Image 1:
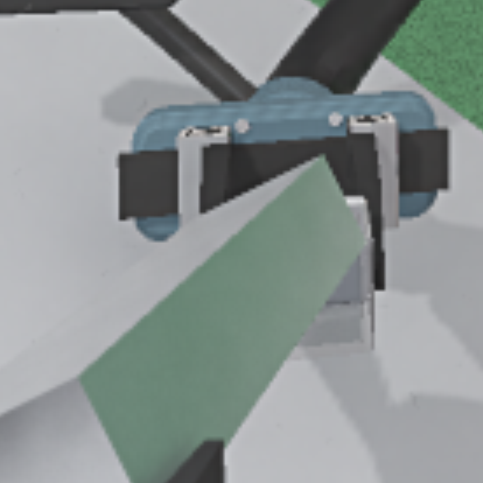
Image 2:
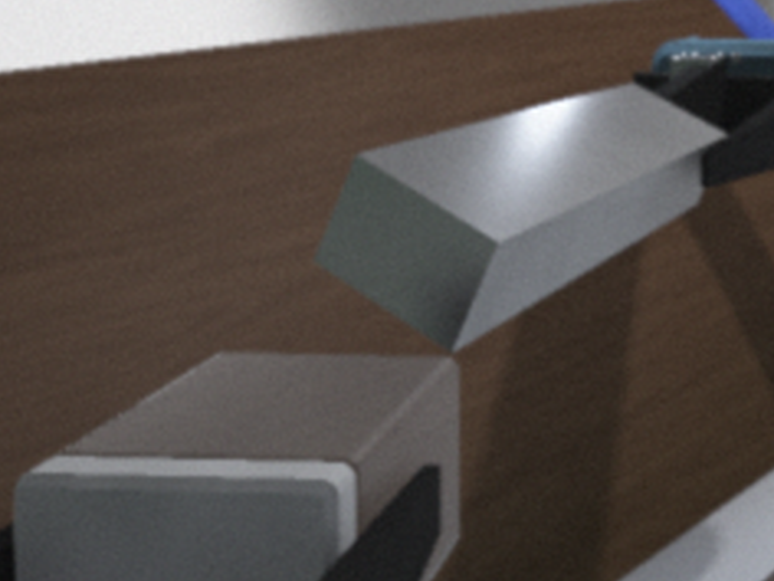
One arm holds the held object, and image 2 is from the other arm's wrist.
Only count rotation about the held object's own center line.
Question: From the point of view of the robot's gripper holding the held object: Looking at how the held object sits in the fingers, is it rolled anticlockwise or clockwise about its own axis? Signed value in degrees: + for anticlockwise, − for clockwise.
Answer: +25

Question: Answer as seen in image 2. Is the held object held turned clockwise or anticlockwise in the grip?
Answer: clockwise

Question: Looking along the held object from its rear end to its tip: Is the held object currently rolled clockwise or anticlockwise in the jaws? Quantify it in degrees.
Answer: anticlockwise, 25 degrees
